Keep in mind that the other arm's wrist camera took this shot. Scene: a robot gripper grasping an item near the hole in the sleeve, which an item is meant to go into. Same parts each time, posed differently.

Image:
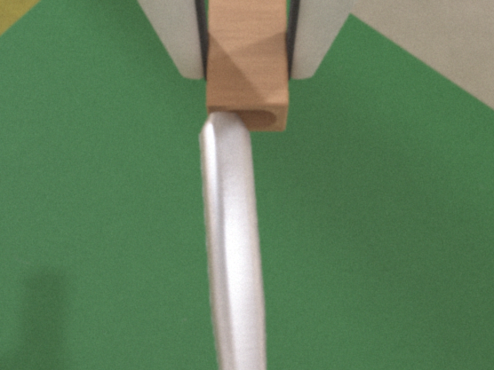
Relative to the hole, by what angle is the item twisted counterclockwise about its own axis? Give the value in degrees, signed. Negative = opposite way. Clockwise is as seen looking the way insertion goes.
-21
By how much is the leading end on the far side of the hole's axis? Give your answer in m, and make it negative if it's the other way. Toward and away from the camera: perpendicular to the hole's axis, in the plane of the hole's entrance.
-0.002
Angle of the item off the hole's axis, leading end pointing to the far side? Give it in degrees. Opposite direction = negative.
-3
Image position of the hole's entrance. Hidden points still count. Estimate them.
(247, 119)
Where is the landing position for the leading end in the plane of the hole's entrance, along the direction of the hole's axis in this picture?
(223, 113)
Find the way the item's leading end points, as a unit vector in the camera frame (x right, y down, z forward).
[-0.08, -0.97, 0.25]

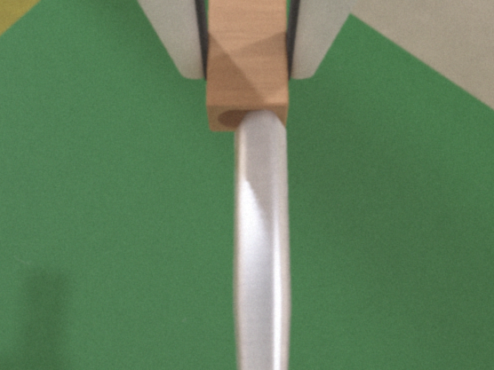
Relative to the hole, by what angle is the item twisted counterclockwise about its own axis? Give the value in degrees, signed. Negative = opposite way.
11
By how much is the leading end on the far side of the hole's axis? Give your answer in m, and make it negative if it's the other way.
-0.002
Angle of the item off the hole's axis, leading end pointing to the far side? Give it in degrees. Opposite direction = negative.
5
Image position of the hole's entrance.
(247, 119)
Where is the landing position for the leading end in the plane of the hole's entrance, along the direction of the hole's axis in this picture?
(260, 113)
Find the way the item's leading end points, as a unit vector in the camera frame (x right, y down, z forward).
[0.00, -0.92, 0.38]

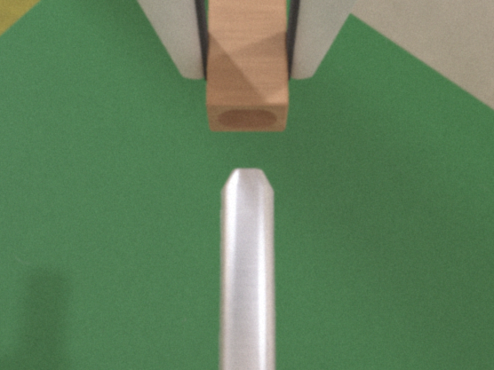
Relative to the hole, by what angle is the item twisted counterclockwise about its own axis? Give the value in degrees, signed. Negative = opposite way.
0
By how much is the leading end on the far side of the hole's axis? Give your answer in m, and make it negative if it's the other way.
0.000
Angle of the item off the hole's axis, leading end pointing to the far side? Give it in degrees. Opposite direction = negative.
0
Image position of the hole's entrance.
(247, 119)
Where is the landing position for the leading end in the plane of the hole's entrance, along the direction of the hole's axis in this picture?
(247, 119)
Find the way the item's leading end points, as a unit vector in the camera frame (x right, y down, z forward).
[0.00, -0.95, 0.30]

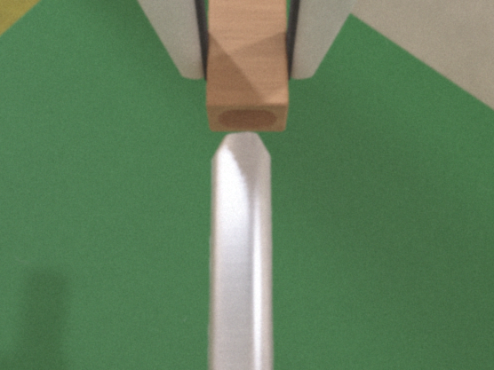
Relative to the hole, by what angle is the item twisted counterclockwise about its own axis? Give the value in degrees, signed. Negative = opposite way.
16
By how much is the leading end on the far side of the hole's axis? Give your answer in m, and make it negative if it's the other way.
-0.015
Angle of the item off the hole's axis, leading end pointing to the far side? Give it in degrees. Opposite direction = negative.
0
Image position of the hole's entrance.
(247, 119)
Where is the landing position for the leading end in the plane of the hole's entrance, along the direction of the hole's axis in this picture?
(241, 81)
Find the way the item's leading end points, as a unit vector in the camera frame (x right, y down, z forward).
[0.00, -0.95, 0.30]

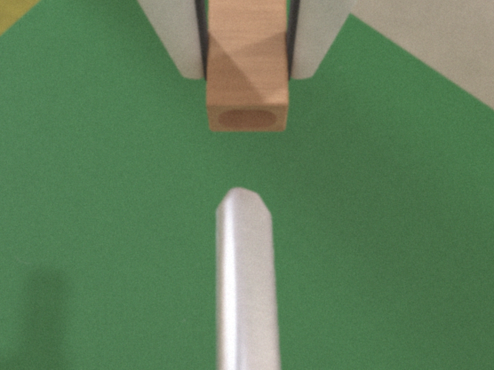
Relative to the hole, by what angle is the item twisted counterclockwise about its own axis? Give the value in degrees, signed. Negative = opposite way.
-33
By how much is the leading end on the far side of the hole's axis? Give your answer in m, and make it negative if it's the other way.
-0.009
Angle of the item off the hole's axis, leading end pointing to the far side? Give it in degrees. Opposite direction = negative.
16
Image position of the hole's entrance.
(247, 119)
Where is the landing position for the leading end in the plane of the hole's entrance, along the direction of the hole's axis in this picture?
(243, 96)
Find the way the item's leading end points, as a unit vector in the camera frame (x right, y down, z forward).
[-0.03, -0.83, 0.56]

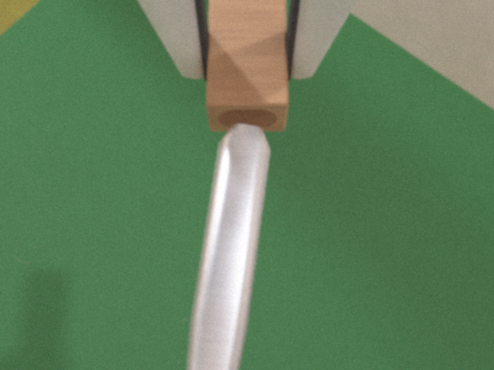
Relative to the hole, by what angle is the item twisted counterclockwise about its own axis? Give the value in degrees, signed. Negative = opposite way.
-5
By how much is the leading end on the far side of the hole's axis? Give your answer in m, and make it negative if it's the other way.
-0.003
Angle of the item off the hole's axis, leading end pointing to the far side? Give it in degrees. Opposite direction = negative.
0
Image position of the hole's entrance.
(247, 119)
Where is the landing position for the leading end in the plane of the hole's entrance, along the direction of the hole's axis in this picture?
(247, 112)
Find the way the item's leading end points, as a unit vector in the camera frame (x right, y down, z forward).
[0.13, -0.94, 0.31]

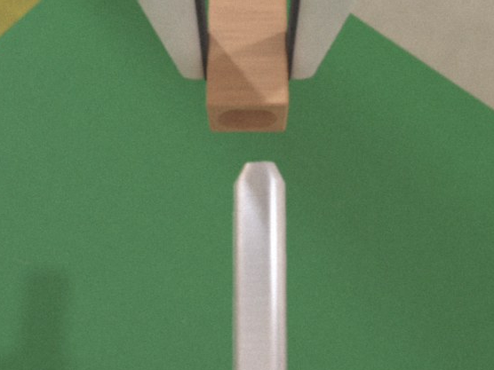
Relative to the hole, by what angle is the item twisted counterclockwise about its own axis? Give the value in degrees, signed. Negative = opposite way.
15
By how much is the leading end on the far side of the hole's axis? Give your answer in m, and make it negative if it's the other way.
-0.001
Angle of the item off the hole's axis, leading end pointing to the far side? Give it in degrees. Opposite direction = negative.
-7
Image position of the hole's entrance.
(247, 119)
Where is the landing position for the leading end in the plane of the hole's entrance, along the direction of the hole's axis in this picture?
(258, 117)
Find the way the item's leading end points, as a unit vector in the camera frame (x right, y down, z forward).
[0.00, -0.98, 0.18]

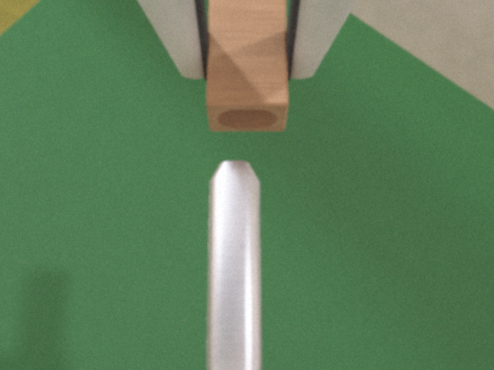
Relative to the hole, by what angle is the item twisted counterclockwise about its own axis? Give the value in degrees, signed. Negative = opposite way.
4
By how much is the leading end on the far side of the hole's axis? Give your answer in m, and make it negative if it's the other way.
0.003
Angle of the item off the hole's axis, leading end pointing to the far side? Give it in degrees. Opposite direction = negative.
3
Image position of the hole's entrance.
(247, 119)
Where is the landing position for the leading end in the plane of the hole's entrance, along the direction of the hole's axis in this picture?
(234, 125)
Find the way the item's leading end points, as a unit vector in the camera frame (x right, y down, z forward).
[-0.01, -0.94, 0.35]
